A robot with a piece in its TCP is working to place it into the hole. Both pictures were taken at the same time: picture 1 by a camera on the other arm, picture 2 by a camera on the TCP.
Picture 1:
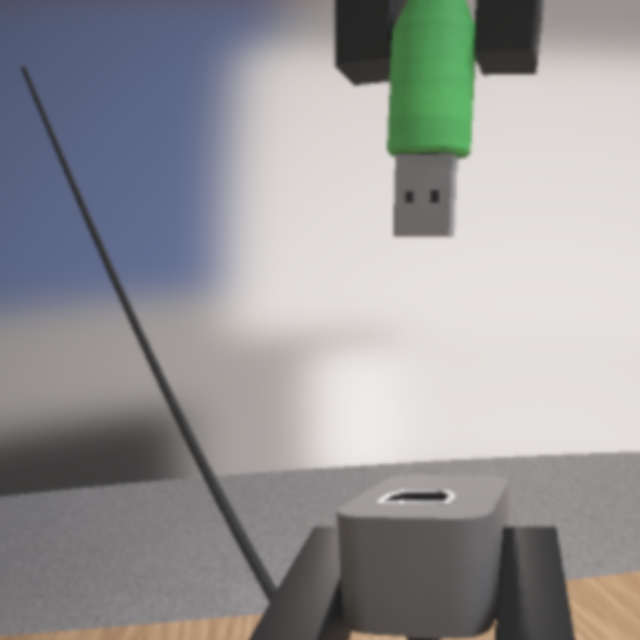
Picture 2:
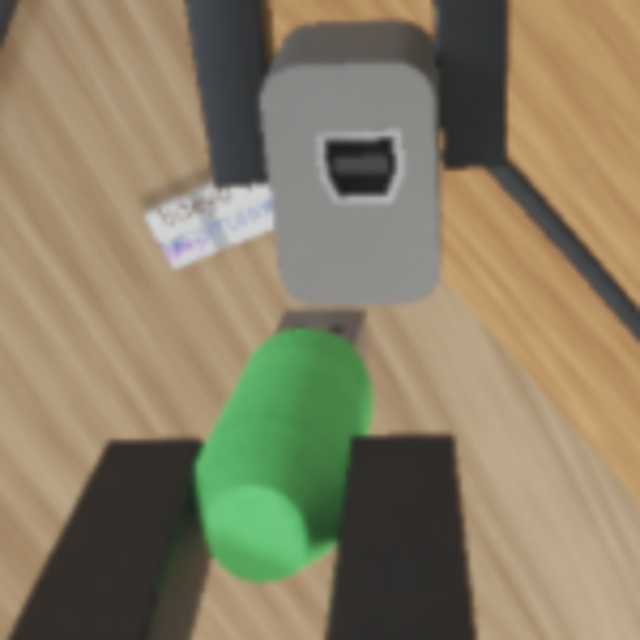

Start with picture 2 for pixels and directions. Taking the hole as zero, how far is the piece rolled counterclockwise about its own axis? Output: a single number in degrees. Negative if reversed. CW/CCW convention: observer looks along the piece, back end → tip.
0
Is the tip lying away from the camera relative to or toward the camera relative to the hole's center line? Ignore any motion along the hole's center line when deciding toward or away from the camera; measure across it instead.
Away
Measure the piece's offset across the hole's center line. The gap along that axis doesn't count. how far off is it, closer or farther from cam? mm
farther, 1.5 mm
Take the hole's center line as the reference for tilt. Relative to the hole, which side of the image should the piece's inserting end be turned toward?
Left
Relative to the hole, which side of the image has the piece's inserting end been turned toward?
Right
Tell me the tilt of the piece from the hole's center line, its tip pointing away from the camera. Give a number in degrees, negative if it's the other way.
10
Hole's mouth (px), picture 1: (419, 496)
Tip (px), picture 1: (426, 237)
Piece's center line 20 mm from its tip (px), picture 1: (431, 102)
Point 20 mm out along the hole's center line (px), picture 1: (418, 356)
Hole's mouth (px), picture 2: (361, 167)
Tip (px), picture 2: (328, 343)
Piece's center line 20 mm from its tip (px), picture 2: (294, 433)
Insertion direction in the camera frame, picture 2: [-0.01, -0.61, 0.79]
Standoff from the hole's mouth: 37.5 mm
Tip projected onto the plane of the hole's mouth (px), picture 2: (356, 177)
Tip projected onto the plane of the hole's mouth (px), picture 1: (425, 494)
